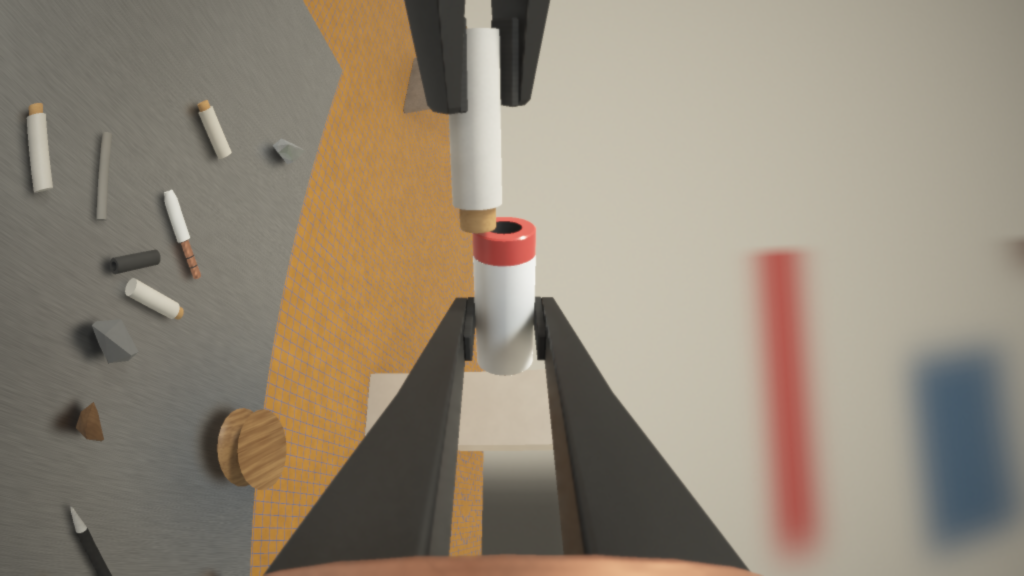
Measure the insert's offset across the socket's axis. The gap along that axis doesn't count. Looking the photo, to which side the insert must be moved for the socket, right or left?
Right

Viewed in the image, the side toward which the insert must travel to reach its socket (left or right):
Right

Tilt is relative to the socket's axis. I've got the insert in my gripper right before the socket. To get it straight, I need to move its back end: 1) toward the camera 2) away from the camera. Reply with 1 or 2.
1

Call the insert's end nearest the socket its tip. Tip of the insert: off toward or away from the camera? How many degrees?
Toward, 4°

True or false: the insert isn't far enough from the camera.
True

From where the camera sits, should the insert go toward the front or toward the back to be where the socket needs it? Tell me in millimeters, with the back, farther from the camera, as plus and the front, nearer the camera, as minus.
+6 mm

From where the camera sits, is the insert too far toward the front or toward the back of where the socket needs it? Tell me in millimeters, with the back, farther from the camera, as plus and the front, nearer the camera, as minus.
-6 mm
